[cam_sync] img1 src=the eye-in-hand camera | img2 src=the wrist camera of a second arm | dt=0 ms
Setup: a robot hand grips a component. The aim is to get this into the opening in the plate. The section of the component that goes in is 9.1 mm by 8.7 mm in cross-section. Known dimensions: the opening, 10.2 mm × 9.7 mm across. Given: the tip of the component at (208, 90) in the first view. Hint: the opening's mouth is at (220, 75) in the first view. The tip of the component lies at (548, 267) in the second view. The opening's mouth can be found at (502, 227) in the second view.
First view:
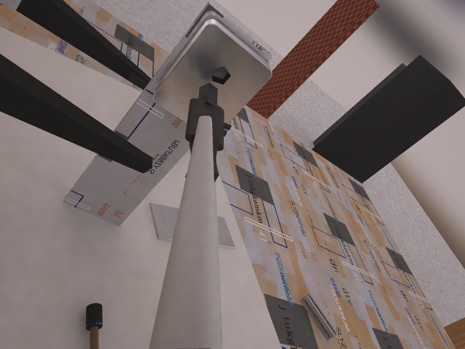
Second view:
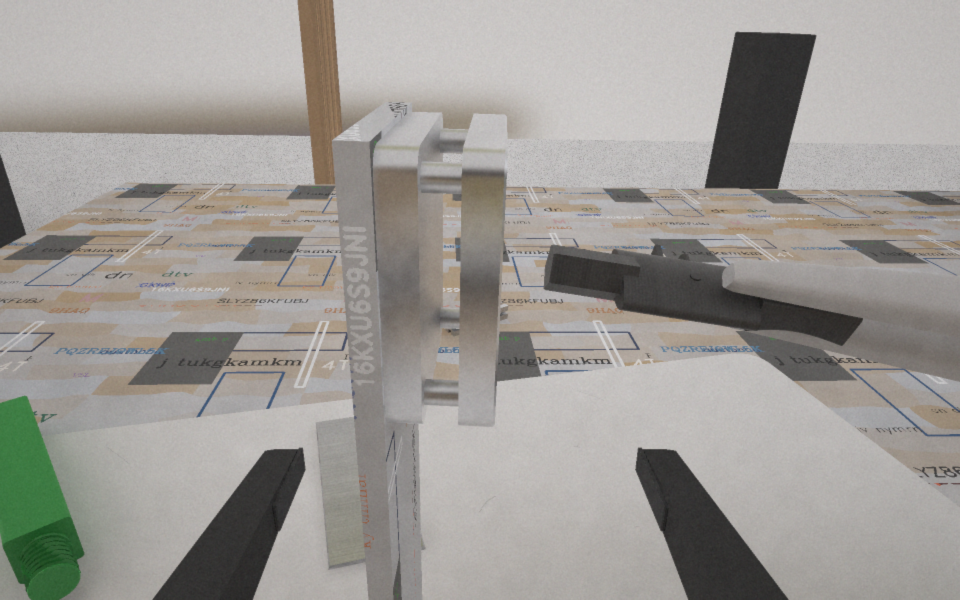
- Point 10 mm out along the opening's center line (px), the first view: (221, 84)
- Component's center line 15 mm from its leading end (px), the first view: (207, 108)
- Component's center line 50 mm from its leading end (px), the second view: (796, 306)
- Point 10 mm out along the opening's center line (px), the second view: (554, 229)
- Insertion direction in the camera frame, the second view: [-1.00, -0.04, 0.04]
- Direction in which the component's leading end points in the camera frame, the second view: [-0.99, -0.15, -0.04]
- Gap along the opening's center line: 9.2 mm
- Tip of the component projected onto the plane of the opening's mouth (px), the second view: (501, 265)
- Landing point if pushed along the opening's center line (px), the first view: (208, 82)

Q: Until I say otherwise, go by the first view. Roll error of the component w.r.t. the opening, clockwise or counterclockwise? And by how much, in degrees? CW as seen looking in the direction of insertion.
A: Counterclockwise, 15.7°

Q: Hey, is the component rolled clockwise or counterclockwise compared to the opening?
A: Counterclockwise

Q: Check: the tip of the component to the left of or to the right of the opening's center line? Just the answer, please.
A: Left

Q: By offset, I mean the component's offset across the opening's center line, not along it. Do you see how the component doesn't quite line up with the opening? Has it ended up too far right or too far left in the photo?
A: It's ended up too far left.

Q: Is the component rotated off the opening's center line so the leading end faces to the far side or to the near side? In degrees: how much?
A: Near side, 6.4°

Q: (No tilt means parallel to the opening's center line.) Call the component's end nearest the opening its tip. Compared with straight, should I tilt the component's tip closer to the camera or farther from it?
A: Farther from the camera.

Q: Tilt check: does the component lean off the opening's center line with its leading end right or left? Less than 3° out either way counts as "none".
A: Right

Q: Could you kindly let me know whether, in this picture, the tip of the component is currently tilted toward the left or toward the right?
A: The tip is tilted toward the right.

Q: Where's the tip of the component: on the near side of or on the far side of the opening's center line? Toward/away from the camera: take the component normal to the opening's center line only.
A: Far side

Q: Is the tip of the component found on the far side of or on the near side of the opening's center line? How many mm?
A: Far side, 3.1 mm

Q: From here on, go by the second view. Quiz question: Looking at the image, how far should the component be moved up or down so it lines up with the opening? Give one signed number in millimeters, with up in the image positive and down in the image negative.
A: +7.4 mm
